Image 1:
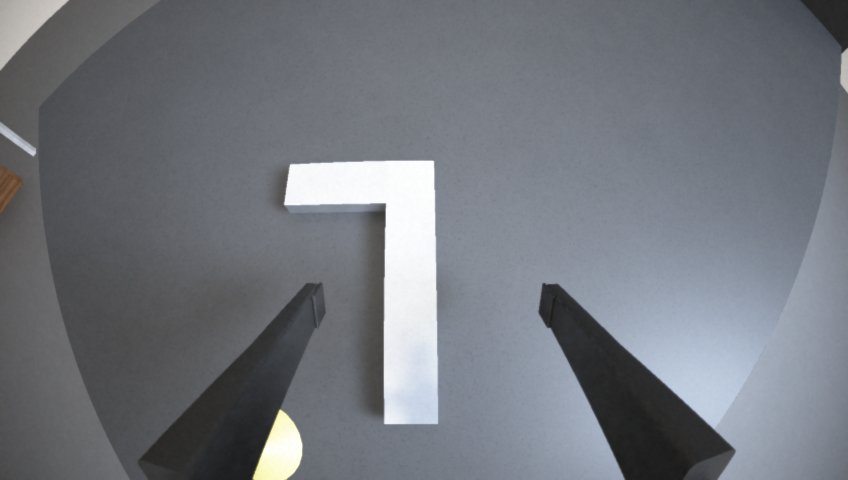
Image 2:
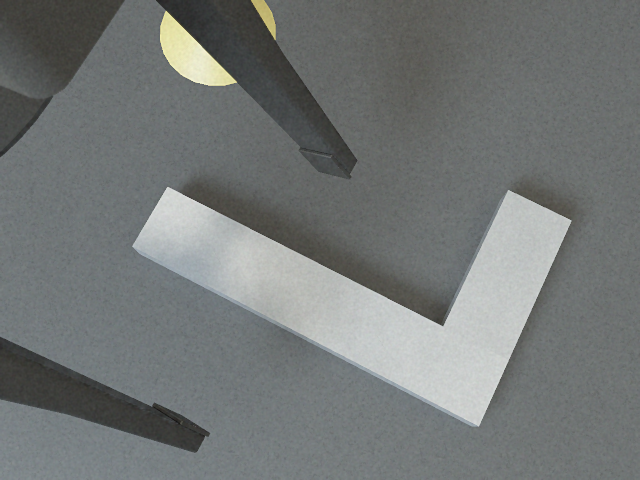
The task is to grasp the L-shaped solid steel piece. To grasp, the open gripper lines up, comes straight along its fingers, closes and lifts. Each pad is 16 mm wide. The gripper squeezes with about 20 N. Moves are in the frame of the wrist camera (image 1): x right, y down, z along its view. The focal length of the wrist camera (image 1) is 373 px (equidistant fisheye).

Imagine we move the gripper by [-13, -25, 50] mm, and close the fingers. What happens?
It's held firmly, and lifts cleanly.

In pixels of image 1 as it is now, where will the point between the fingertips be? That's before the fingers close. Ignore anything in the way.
[409, 243]

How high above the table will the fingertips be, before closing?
12 mm

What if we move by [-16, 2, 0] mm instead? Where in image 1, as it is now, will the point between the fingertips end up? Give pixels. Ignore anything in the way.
[399, 303]

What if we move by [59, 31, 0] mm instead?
[552, 358]

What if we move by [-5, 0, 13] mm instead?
[422, 295]

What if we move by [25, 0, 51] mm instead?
[472, 285]
